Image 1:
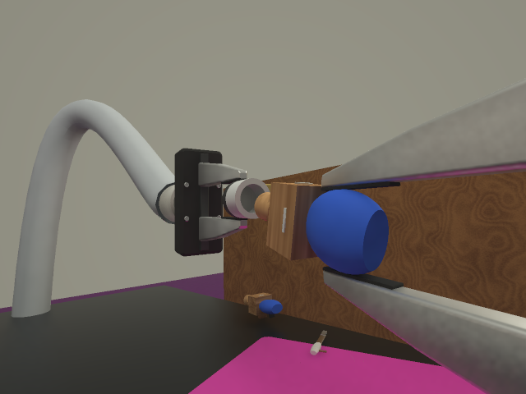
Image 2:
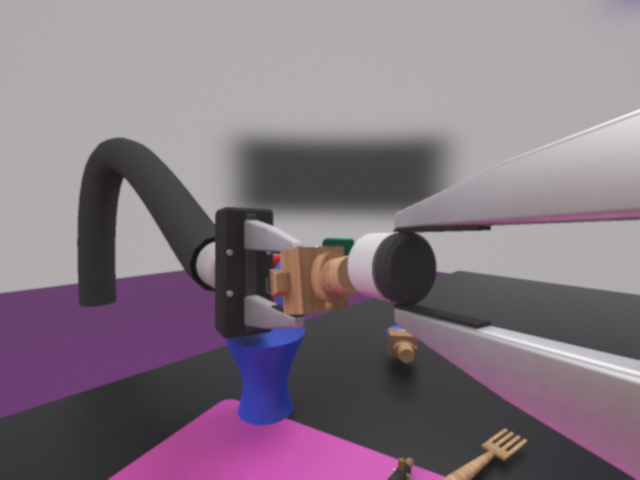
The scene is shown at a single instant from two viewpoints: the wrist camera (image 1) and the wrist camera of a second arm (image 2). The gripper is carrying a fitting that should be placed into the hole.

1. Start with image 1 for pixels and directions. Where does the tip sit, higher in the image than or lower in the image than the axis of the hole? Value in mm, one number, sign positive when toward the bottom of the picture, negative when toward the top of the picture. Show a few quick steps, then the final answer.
Tip at [266, 205], hole at [253, 198]
Gap along the axis ≈ 11.7 mm
Pushed straight in, it lands at [257, 205]
Its miss has a component of 7.6 px toward the bottom of the picture
Scale that way ≈ 1.45 px/mm
Offset = 7.6 / 1.45 = 5.2 mm
=> 5.2

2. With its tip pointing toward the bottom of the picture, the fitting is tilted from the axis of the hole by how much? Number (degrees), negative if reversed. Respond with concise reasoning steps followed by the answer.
Tip at [266, 205]
50 mm back along its center line: [317, 222]
If it were straight, that would be at [318, 205]
The difference has a component of 17.0 px toward the bottom of the picture
At about 2.03 px/mm, that's 17.0 / 2.03 = 8.4 mm
Its back end leans asin(8.4 / 50) = 10° that way, so its tip points toward the top of the picture
=> -10

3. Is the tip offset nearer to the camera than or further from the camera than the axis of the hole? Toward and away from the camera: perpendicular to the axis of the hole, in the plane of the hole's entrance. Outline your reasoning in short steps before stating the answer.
Tip at [266, 205], hole at [253, 198]
Gap along the axis ≈ 11.7 mm
Pushed straight in, it lands at [257, 205]
Its miss has a component of 3.4 px further from the camera
Scale that way ≈ 1.27 px/mm
Offset = 3.4 / 1.27 = 2.7 mm
=> further
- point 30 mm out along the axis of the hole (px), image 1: [278, 196]
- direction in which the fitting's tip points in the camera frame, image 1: [-0.50, -0.13, 0.86]
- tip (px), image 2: [353, 274]
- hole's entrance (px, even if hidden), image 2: [373, 265]
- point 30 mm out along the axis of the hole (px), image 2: [336, 261]
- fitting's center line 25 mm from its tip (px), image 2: [326, 278]
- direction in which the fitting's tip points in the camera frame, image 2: [0.49, -0.17, -0.86]
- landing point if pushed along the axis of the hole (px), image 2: [368, 277]
